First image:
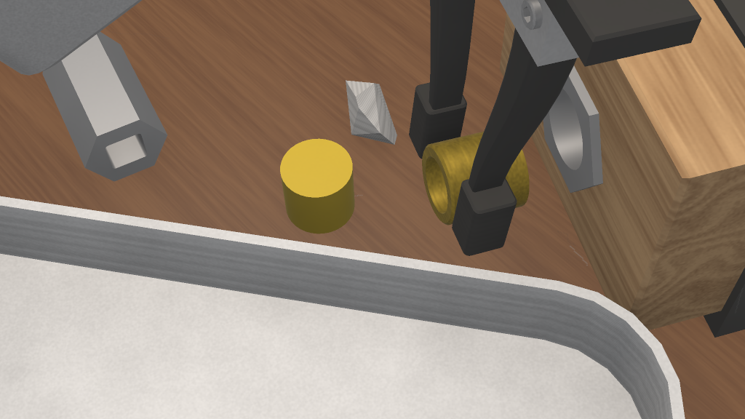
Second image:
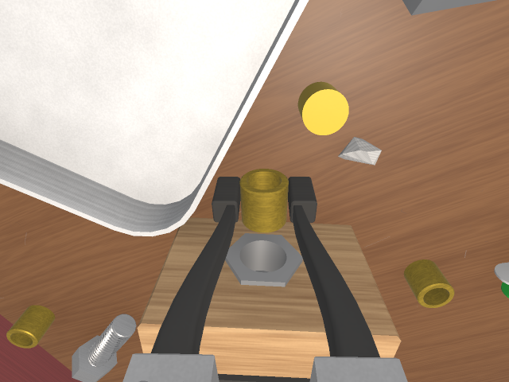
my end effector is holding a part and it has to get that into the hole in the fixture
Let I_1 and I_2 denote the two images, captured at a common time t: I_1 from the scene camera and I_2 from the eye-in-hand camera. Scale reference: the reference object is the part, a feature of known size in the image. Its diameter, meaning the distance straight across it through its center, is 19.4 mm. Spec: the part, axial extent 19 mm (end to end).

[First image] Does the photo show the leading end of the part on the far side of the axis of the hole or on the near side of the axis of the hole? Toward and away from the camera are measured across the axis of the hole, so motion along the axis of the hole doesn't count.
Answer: Far side
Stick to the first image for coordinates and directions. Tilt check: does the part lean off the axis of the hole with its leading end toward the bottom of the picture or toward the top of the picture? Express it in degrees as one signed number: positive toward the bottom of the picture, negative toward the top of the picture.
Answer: 0
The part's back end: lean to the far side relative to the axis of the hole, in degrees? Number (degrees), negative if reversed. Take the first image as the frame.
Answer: -6
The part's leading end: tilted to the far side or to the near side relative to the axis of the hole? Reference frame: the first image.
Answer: Far side
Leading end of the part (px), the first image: [511, 166]
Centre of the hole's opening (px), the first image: [565, 128]
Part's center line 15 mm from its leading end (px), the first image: [452, 181]
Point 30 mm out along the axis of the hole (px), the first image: [441, 158]
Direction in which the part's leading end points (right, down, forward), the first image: [0.94, -0.23, 0.24]
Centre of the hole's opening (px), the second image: [263, 255]
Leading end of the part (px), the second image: [264, 217]
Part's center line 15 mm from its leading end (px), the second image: [264, 188]
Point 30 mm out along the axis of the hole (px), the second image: [267, 193]
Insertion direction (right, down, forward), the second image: [-0.04, 0.87, 0.49]
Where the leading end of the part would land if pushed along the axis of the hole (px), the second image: [262, 240]
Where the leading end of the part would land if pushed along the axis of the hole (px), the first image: [560, 154]
